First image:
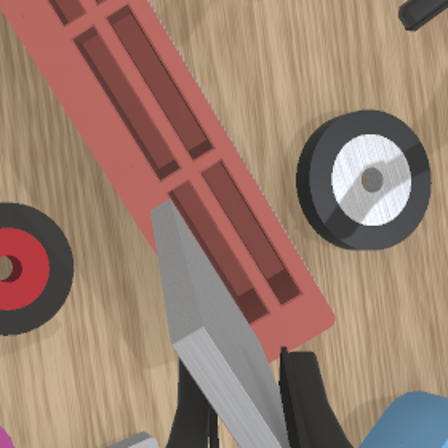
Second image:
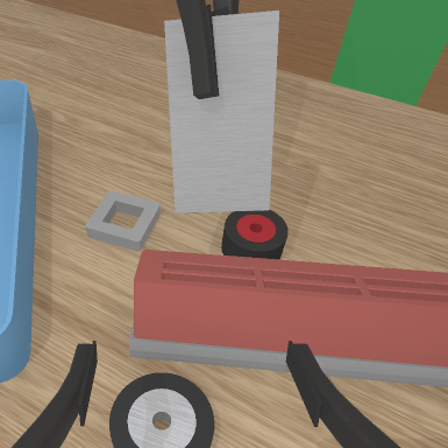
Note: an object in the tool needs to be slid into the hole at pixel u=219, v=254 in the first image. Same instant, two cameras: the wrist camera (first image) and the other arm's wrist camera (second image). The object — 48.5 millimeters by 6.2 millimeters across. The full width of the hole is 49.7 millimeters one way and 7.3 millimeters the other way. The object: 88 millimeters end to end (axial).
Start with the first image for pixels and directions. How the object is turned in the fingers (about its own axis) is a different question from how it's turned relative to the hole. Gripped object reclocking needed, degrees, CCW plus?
-31°
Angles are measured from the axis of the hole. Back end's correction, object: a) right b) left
b
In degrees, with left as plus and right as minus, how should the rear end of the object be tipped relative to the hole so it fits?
+3°
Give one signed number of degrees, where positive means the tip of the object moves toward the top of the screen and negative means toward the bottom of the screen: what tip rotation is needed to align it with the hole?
-6
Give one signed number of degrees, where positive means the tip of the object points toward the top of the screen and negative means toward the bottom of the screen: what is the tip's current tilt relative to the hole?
6
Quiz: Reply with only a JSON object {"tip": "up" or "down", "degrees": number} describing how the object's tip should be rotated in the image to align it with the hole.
{"tip": "down", "degrees": 6}
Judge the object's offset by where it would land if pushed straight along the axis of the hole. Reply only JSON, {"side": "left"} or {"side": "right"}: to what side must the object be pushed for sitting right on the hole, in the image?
{"side": "right"}
